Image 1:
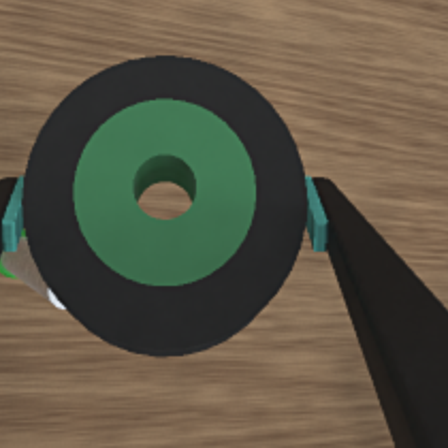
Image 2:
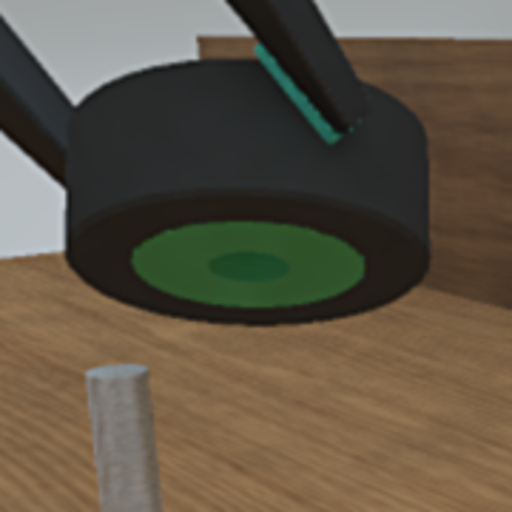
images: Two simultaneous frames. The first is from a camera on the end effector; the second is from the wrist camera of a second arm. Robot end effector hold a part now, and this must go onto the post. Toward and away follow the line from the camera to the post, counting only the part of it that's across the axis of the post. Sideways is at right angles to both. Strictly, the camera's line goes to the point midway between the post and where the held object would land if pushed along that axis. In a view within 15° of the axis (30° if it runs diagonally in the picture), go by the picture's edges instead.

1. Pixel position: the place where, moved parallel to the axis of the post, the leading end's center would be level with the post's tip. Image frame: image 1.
[136, 204]
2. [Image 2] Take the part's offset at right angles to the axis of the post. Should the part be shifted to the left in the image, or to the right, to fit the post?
It should be shifted to the left.
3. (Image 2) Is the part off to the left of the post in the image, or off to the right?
It's off to the right.
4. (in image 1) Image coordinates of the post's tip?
[68, 285]
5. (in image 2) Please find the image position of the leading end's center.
[249, 267]
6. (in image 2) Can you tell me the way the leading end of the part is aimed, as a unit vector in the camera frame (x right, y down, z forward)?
[0.03, 0.97, -0.22]
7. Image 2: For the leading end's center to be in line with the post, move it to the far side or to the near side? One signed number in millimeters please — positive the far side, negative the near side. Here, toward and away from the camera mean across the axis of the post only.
7
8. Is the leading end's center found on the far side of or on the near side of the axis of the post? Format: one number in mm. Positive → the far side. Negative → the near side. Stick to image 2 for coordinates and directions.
-7
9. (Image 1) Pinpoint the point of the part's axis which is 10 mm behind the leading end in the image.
[164, 198]
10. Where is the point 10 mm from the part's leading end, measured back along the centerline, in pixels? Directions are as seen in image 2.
[250, 202]
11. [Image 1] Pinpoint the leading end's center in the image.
[164, 211]
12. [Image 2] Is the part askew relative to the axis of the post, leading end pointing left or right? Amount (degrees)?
6° left
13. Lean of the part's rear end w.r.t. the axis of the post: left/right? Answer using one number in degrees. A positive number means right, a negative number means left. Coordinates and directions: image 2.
6
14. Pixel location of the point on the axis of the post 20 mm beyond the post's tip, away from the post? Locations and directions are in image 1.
[101, 305]
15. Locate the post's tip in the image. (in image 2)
[116, 371]
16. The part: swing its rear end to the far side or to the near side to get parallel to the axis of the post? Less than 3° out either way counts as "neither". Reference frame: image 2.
near side
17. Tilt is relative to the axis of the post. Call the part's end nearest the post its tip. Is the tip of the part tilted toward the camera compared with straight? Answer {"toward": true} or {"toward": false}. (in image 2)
{"toward": true}
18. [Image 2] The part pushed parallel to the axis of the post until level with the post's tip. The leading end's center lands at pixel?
[258, 369]
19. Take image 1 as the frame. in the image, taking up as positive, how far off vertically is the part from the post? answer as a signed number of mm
+20 mm
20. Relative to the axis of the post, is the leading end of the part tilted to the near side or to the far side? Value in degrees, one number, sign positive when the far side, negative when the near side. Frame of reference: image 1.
29
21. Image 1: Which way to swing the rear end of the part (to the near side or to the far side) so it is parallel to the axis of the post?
far side
